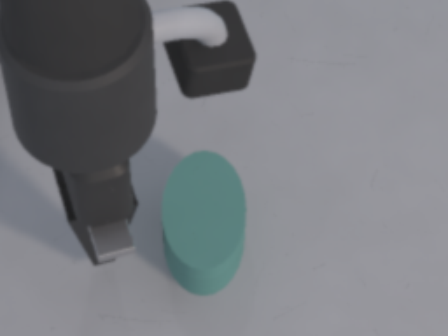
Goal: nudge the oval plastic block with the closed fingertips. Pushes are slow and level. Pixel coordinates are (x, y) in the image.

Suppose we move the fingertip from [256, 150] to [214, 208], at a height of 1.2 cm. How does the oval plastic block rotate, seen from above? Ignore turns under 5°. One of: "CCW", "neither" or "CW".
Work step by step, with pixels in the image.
In the image, it goes mostly down.
The center of mass is at [203, 222].
The push's line passes through the center of mass.
Pushing down, through the center of mass, slides it with almost no turn.
Answer: neither
